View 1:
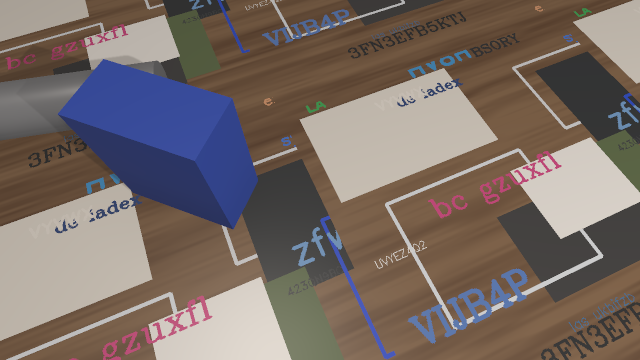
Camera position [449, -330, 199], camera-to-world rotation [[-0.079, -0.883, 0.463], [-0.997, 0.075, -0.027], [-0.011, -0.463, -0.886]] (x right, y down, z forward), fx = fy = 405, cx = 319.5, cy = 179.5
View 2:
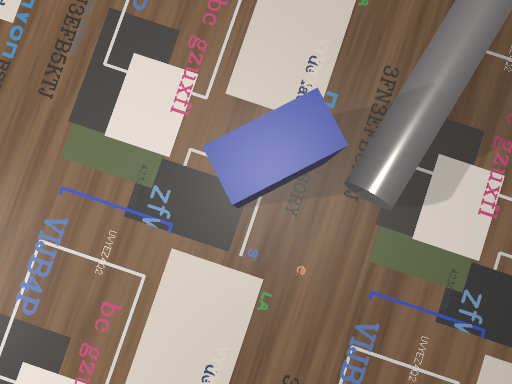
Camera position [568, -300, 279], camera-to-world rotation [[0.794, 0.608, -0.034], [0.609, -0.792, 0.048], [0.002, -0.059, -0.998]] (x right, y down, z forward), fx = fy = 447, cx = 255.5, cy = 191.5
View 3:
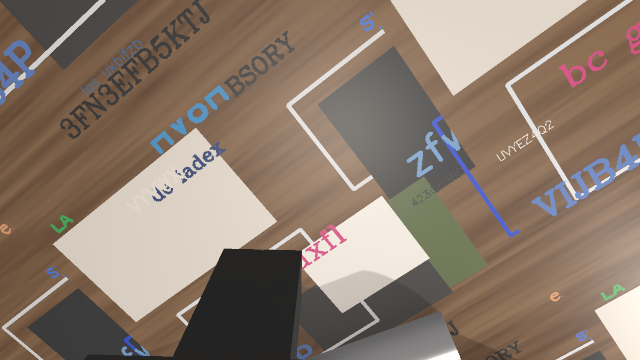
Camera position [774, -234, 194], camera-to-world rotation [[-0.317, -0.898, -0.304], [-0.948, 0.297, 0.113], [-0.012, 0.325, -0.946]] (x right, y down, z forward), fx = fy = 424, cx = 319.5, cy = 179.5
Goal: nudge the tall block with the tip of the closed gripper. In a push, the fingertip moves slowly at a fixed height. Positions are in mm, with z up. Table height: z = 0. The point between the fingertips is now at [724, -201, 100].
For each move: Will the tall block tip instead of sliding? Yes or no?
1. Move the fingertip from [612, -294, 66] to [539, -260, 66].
Yes
